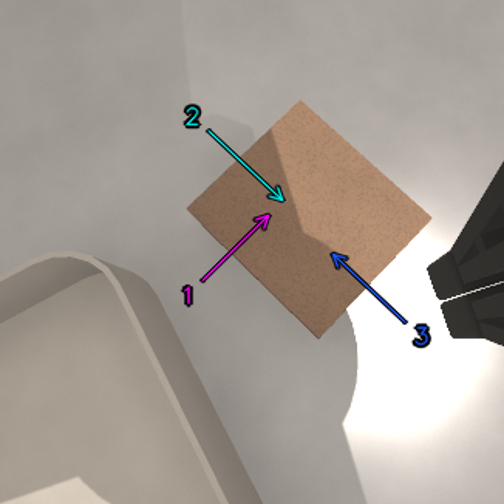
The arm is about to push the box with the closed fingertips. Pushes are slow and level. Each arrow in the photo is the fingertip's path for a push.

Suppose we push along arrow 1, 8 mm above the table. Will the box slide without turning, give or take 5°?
No.
